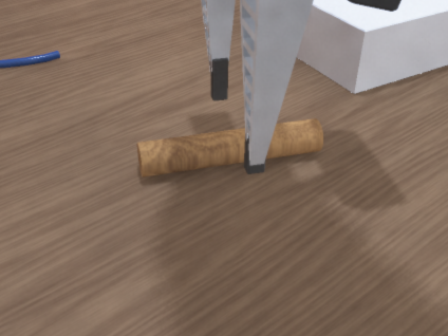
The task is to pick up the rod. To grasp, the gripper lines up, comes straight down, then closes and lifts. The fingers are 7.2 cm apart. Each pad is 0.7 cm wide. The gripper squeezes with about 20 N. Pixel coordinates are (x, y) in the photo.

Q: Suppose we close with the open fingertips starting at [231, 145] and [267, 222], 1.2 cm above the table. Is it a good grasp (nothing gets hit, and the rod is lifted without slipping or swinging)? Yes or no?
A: No
